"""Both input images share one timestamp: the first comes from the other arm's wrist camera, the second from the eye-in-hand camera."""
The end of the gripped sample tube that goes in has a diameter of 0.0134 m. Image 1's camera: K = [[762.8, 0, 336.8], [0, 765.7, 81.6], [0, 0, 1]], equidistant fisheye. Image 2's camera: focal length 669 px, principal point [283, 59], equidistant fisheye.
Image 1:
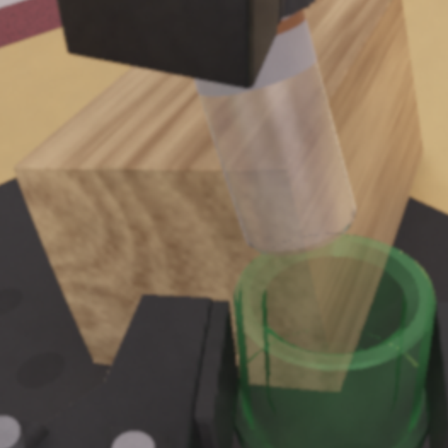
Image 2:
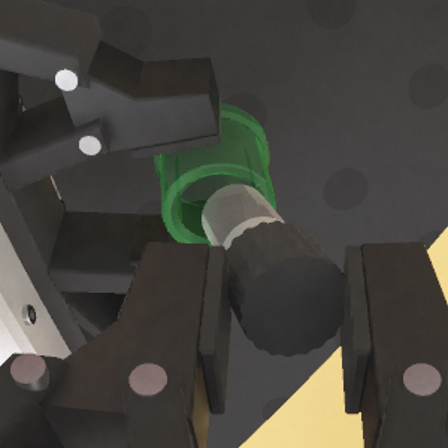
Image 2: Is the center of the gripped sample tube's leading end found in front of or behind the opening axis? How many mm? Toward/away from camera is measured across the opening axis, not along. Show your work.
Image 2: tip at [234, 214], opening at [219, 212]
Image 1: tip at [302, 229], opening at [334, 293]
Let g be the gap along the axis, d the offset away from image 2's camera, and s the offset to the right in image 2
s ≈ 2.9 mm
In image 2 it looks 1.0 mm out along the axis: 0.62 g + 0.78 d - 0.01 s = 1.0
In image 1 it looks -4.0 mm across the axis (right is positive): 1.0 d + 0.09 s = -4.0
Solving: g = 7.0 mm, d = -4.3 mm
Answer: In front, 4.3 mm
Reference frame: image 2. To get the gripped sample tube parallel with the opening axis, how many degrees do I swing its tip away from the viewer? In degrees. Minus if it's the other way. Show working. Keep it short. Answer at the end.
Tip at [234, 214]
30 mm back along its center line: [277, 280]
If it were straight, that would be at [254, 327]
The difference has a component of 35.8 px toward the viewer
At about 4.23 px/mm, that's 35.8 / 4.23 = 8.5 mm
Its rear end leans asin(8.5 / 30) = 16° that way, so its tip points away from the viewer
Answer: -16
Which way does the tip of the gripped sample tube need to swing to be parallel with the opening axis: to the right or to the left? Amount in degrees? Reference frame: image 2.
Right, 9 deg
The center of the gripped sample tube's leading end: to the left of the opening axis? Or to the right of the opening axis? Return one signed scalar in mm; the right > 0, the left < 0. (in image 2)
2.9
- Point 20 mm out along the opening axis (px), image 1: [338, 149]
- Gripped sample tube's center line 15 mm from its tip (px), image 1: [267, 110]
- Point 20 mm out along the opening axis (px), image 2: [229, 277]
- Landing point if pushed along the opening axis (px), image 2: [230, 194]
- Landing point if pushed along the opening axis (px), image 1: [302, 274]
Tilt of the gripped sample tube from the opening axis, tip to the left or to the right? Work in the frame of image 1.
Right
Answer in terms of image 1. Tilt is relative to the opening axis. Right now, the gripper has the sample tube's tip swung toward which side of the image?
Right
